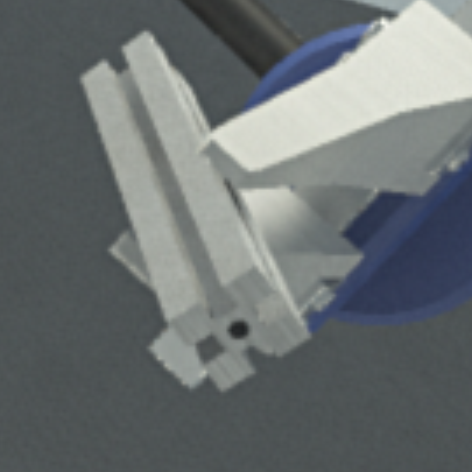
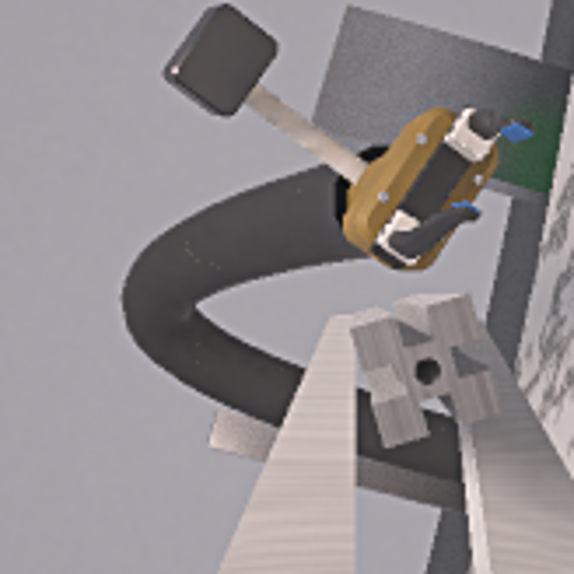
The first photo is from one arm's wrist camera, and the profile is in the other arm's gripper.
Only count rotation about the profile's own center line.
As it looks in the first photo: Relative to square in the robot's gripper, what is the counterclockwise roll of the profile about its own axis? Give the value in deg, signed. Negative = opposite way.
-16.5

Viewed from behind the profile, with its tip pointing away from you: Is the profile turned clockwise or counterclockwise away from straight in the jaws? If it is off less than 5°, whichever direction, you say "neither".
counterclockwise

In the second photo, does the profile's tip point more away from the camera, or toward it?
away

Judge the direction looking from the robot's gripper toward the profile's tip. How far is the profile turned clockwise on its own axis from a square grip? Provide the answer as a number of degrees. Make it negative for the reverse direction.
-16.5

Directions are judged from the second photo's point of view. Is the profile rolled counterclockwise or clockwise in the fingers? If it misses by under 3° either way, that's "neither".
counterclockwise
